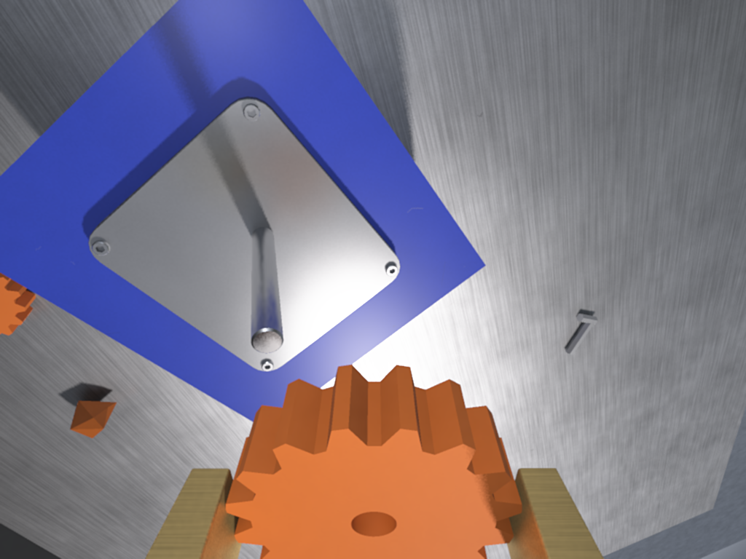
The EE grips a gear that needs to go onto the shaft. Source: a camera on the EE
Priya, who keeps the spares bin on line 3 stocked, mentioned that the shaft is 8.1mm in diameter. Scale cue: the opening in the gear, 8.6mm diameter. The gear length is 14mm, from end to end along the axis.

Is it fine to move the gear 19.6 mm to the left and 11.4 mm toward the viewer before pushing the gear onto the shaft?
No. Tilt the gear's back end 14 degrees to the right, pivoting on its leading end. Then make that move, and push it straight on.
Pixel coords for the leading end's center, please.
x=373, y=457
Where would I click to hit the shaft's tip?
x=267, y=342
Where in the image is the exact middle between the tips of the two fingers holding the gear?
x=374, y=498
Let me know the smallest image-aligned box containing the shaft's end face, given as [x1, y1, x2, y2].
[253, 331, 281, 352]
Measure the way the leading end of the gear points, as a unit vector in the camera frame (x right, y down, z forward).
[0.00, -0.53, 0.85]
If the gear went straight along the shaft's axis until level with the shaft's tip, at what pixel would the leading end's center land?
x=347, y=360
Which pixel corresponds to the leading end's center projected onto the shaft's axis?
x=271, y=444
